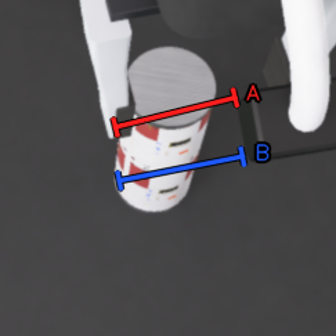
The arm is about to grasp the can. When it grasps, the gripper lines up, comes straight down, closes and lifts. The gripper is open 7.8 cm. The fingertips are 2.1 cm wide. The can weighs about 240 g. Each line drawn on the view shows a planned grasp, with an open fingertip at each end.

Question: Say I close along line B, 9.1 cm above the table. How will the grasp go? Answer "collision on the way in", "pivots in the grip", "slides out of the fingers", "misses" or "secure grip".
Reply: slides out of the fingers
